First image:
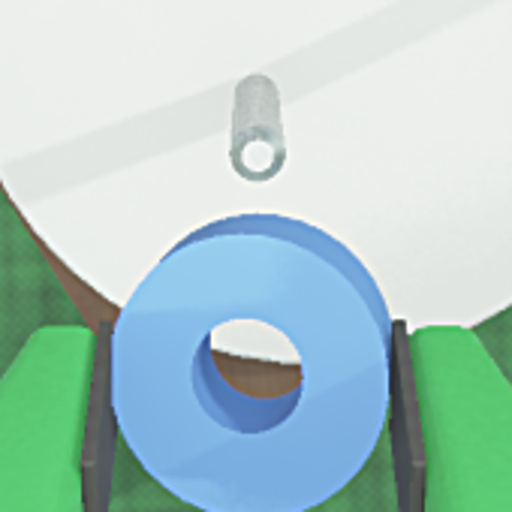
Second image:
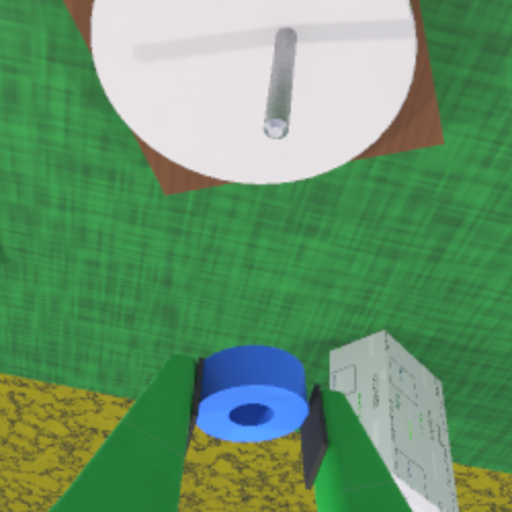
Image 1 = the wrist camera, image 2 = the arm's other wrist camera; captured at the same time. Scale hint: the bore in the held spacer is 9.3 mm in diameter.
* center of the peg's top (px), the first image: (257, 155)
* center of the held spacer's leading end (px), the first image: (262, 345)
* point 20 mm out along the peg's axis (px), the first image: (258, 182)
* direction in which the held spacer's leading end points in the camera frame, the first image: [0.15, 0.02, 0.99]
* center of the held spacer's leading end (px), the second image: (249, 375)
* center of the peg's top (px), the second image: (275, 132)
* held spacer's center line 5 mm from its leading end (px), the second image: (250, 396)
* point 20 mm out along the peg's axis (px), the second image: (271, 173)
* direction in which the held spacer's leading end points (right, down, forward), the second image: [-0.04, -0.68, 0.73]
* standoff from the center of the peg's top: 88.0 mm
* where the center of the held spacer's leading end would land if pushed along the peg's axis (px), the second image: (276, 129)
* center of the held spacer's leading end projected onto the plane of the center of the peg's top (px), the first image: (258, 165)
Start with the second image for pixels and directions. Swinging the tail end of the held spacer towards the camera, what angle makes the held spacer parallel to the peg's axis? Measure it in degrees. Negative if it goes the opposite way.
2.0
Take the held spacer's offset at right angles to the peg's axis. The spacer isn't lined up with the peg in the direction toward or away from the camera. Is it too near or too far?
Too near
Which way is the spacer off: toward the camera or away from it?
Toward the camera, 1.3 mm.
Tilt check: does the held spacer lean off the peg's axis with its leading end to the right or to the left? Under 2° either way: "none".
left
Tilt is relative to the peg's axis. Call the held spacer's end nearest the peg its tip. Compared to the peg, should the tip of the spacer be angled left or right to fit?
Right.
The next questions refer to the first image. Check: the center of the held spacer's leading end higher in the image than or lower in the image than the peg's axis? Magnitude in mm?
lower, 1.3 mm
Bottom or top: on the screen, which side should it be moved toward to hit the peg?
top
